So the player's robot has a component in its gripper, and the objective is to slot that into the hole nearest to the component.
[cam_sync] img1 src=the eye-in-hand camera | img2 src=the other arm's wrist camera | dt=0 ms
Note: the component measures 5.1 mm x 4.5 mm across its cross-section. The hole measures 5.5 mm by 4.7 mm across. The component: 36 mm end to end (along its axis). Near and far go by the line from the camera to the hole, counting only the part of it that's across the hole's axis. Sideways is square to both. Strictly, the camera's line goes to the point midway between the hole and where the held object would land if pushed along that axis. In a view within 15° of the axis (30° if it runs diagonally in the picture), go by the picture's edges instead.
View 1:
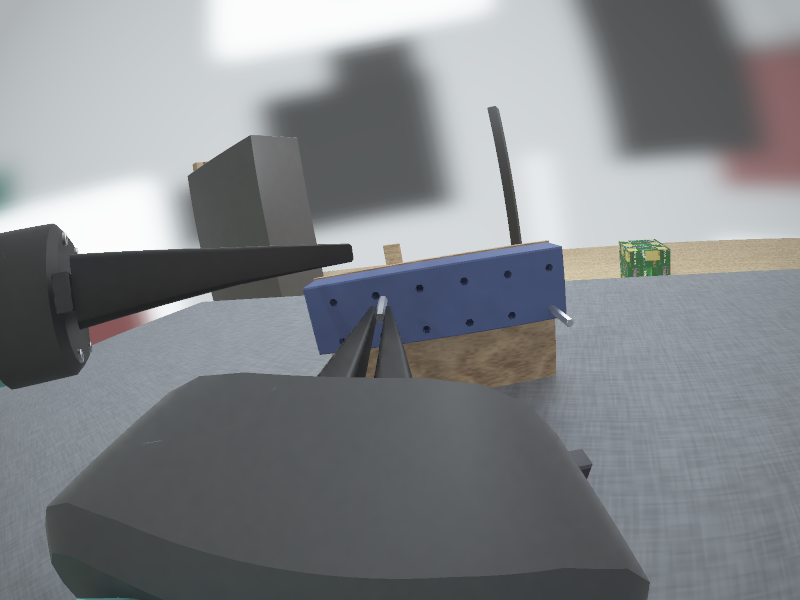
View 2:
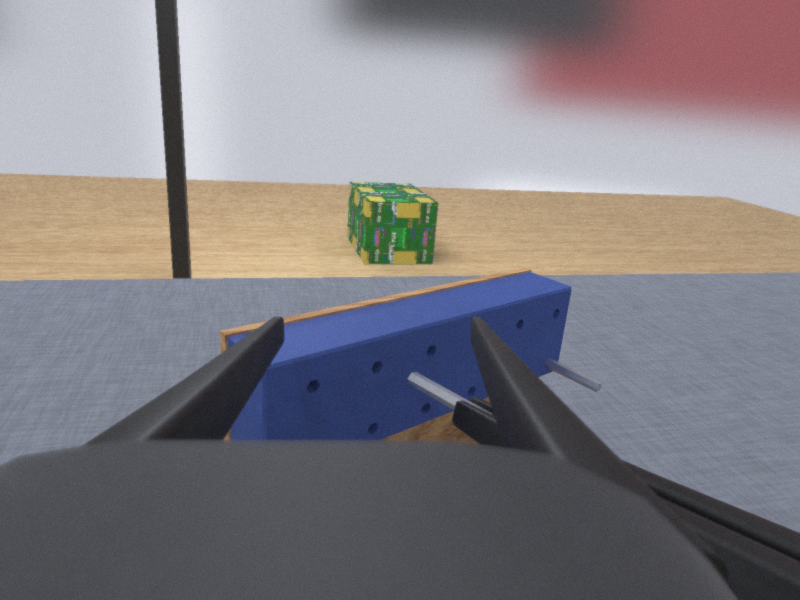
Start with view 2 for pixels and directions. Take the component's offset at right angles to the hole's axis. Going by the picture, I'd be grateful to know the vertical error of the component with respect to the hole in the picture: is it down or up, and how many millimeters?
Up, 3.7 mm

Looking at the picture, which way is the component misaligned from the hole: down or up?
Up

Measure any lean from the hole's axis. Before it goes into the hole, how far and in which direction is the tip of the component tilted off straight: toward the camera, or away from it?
2.9° toward the camera

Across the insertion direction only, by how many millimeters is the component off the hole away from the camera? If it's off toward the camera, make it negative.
+4.9 mm

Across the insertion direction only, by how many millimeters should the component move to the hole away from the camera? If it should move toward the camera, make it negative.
-4.9 mm

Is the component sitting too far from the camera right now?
Yes

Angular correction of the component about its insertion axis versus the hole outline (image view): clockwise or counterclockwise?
counterclockwise

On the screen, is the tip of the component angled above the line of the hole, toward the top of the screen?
No

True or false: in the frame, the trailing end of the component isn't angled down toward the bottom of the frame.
True

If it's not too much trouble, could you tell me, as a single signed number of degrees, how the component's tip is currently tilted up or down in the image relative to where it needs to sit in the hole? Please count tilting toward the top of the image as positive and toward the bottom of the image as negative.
-2.6°
